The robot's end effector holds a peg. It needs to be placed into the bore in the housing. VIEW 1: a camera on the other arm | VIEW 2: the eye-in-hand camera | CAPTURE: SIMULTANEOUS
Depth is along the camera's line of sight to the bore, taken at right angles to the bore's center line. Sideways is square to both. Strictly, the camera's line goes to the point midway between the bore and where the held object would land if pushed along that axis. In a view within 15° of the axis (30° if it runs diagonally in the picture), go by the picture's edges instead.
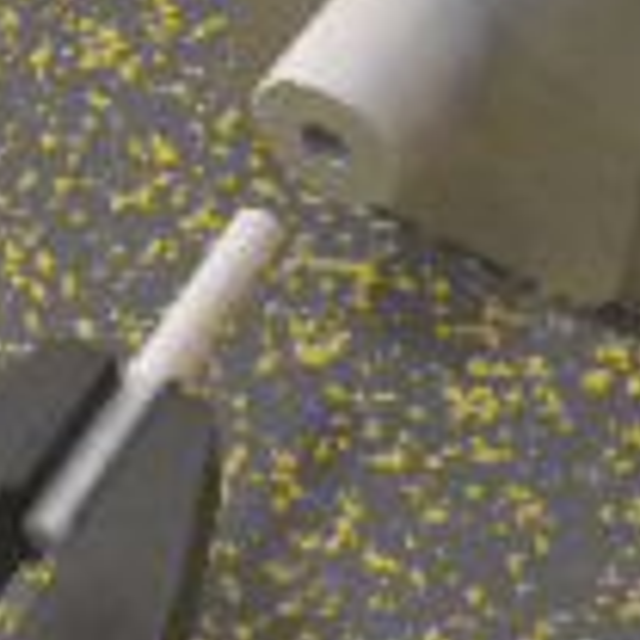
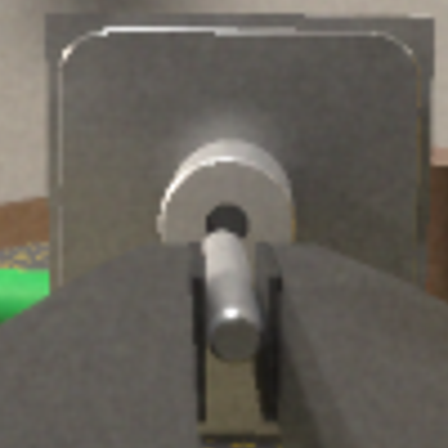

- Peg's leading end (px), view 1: [265, 223]
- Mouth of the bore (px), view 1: [323, 144]
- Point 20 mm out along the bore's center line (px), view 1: [212, 284]
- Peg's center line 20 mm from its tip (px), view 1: [160, 375]
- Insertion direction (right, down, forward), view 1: [0.53, -0.70, 0.48]
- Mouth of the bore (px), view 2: [227, 225]
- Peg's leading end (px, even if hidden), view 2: [222, 252]
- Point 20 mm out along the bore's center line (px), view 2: [222, 256]
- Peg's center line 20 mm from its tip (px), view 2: [228, 289]
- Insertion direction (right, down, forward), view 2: [0.06, -0.24, 0.97]
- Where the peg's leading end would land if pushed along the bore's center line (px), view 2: [224, 236]
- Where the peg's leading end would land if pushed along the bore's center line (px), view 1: [321, 152]
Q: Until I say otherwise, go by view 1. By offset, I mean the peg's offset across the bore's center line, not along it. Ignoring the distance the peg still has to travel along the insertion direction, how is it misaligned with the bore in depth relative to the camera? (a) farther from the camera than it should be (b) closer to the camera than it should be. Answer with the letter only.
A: a
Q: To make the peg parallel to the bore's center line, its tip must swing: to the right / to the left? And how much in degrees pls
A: 3 degrees right
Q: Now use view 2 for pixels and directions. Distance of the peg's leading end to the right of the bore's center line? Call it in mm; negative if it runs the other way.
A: -0.3
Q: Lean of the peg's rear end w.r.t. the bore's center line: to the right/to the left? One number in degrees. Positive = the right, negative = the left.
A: 4
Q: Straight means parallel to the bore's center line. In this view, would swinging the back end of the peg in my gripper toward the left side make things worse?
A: No
